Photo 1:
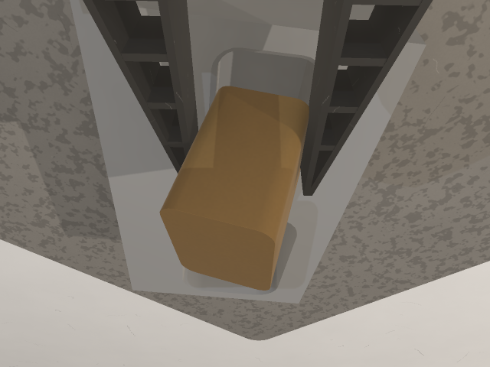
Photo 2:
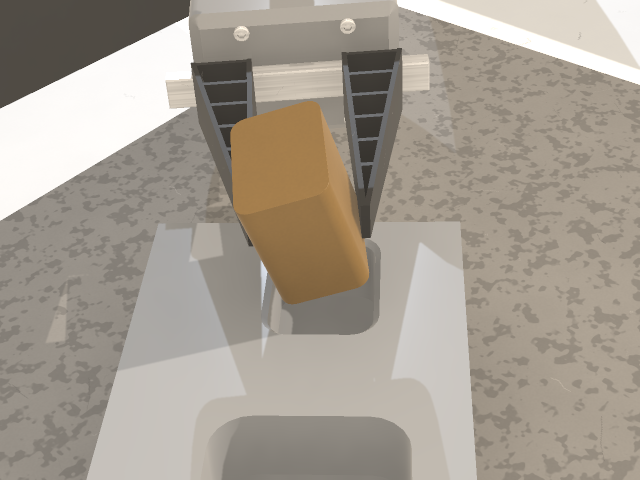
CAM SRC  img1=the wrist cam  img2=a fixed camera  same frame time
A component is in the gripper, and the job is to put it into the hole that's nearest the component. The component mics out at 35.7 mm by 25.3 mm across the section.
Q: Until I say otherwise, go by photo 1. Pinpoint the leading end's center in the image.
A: (261, 138)
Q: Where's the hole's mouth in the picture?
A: (260, 115)
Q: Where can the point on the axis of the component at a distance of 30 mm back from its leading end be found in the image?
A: (230, 226)
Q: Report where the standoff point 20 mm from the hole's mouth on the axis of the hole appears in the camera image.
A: (261, 158)
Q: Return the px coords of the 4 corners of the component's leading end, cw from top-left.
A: (215, 83), (312, 101), (298, 182), (224, 165)
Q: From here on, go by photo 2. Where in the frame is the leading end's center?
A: (320, 247)
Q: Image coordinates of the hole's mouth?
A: (322, 283)
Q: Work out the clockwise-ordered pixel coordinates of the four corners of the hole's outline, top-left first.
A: (277, 240), (375, 240), (372, 330), (264, 330)
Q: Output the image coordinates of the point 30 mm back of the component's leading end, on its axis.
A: (287, 176)
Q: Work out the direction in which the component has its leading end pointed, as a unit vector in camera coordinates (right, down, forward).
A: [0.29, 0.63, 0.72]
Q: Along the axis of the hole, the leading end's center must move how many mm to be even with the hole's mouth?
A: 12.3 mm
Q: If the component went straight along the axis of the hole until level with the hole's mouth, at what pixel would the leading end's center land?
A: (323, 281)
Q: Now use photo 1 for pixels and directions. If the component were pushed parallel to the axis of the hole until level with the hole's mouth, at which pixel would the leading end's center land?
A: (261, 113)
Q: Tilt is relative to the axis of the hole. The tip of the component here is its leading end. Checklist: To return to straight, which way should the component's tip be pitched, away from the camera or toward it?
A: The tip should be pitched 9.3° away from the camera.
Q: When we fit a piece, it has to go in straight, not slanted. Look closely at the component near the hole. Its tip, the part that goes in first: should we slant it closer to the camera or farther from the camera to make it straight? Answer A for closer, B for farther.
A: B
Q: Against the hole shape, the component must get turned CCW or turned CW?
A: CW
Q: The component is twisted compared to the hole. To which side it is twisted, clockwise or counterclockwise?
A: Counterclockwise
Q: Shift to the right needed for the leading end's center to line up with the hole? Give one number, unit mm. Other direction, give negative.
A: -0.2
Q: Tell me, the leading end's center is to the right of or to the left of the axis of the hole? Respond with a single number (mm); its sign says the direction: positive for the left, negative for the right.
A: -0.2
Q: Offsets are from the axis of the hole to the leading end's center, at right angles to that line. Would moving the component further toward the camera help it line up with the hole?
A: No
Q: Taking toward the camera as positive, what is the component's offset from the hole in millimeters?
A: 0.9 mm
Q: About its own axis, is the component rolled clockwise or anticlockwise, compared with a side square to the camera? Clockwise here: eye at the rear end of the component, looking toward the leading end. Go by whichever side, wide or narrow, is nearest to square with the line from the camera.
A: anticlockwise
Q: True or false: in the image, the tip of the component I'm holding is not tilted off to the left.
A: True
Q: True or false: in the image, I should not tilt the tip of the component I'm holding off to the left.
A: False
